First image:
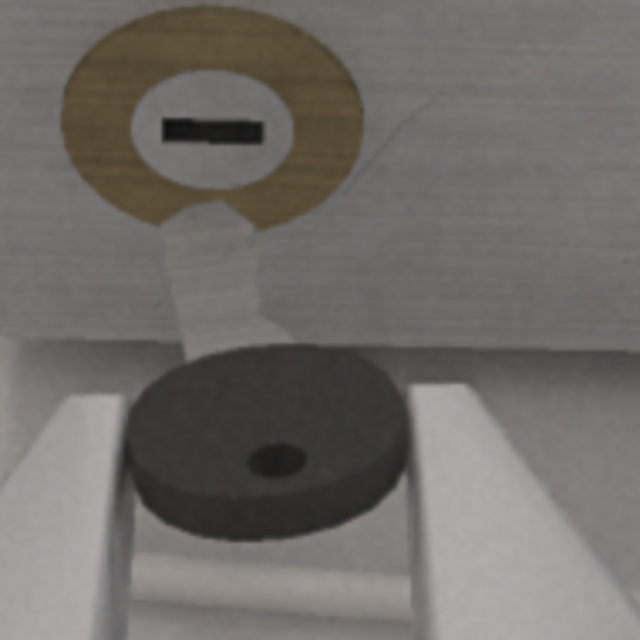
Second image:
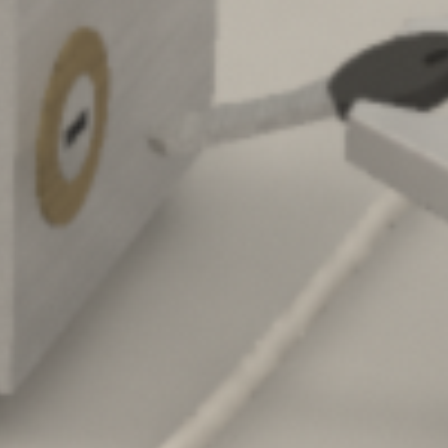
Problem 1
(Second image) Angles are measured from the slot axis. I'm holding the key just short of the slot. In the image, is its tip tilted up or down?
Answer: Down
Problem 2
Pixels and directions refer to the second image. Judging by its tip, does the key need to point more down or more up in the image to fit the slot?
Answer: up
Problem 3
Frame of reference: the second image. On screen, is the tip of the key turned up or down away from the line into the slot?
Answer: down
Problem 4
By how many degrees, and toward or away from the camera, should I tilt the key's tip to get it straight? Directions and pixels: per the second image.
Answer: 2 degrees, toward the camera.
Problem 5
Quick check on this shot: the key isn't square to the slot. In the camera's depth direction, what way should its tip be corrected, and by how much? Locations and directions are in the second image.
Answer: Toward the camera, 2°
